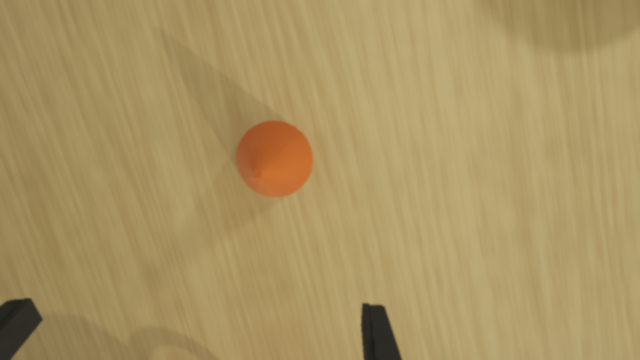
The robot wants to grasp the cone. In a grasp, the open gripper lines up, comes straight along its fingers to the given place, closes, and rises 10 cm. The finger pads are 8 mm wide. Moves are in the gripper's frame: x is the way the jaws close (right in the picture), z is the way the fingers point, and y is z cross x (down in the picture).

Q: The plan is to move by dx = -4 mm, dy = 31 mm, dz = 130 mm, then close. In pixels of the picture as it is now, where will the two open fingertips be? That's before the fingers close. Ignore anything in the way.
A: (197, 171) and (337, 171)

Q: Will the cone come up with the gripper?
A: Yes
